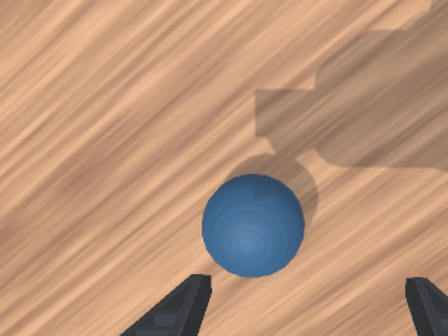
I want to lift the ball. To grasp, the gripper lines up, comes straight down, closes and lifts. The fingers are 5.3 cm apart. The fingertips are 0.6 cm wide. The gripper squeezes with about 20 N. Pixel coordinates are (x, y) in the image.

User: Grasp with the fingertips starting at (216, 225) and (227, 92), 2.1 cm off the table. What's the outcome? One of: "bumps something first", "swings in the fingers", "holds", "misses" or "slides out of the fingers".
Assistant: bumps something first
